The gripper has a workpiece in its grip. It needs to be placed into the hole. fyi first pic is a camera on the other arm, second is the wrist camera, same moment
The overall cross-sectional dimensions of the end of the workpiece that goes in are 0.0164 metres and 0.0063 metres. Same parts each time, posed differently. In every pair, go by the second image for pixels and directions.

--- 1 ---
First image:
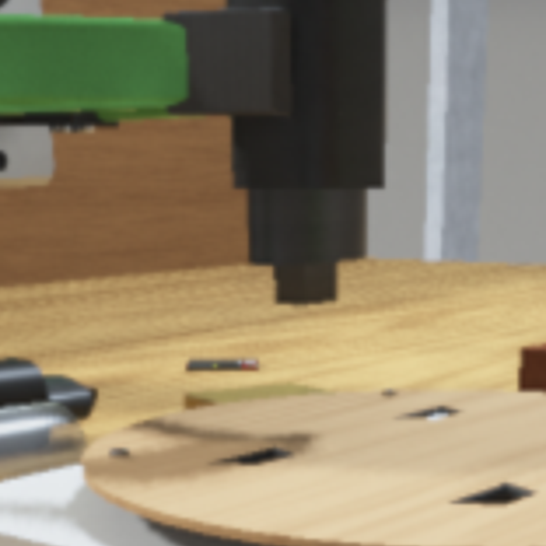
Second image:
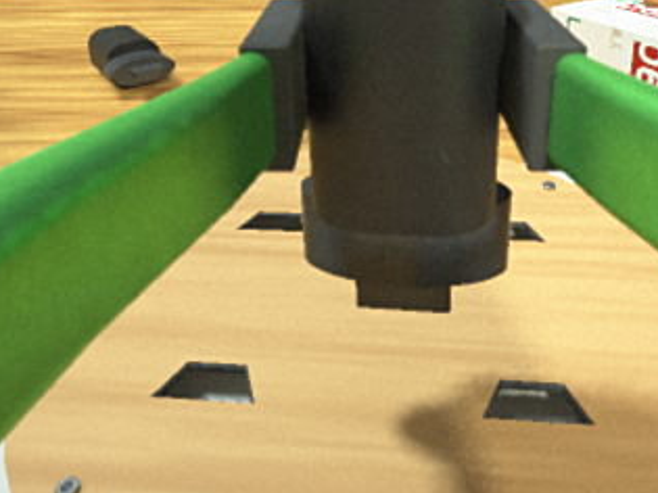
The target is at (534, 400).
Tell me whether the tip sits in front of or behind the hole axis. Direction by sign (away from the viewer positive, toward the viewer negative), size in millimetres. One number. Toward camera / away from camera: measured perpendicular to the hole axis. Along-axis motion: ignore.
-8.5

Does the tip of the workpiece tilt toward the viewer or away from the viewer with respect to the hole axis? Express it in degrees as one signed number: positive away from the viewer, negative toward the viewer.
0.1

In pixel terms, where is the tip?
(404, 299)

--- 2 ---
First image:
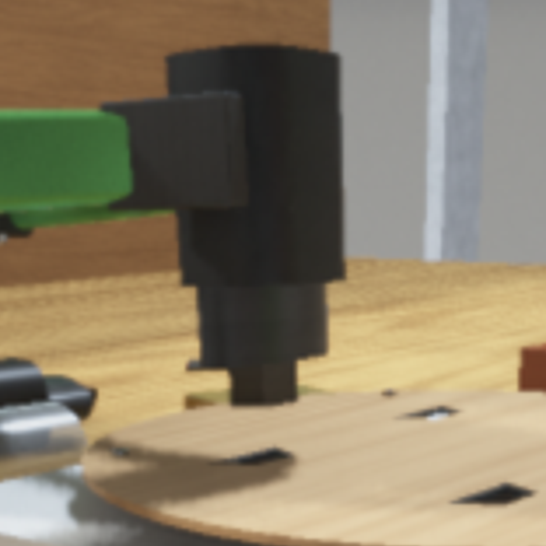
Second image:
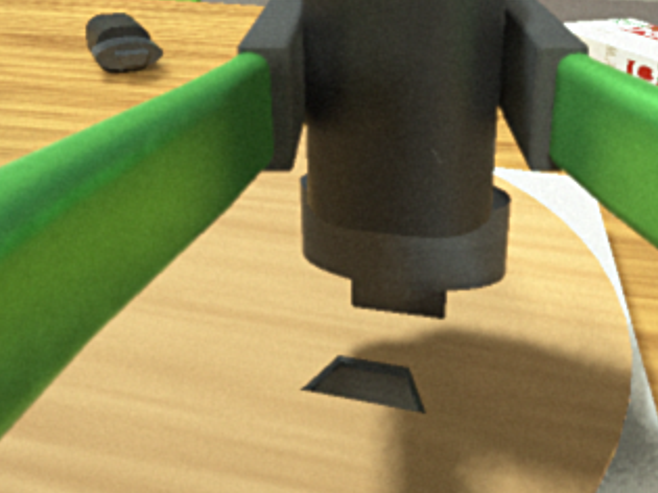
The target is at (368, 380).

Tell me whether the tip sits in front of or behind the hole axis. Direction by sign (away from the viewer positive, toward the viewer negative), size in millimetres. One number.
5.7

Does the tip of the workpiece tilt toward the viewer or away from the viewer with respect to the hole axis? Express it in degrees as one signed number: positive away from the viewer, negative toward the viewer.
2.8

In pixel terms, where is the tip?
(400, 302)

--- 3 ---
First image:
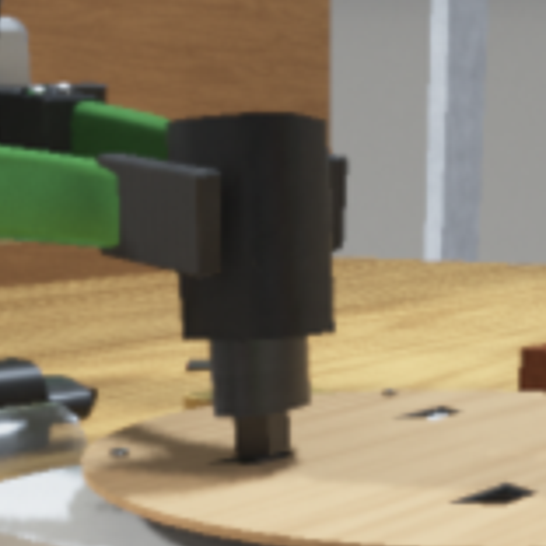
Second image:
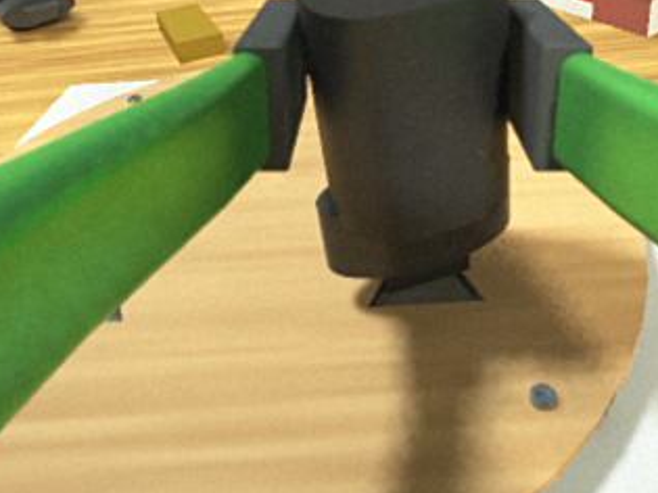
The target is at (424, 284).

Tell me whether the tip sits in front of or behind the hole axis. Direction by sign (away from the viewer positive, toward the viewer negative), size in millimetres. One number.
2.1

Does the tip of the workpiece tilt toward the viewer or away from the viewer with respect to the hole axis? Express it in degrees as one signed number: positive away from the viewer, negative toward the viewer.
4.7

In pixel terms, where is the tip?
(424, 270)
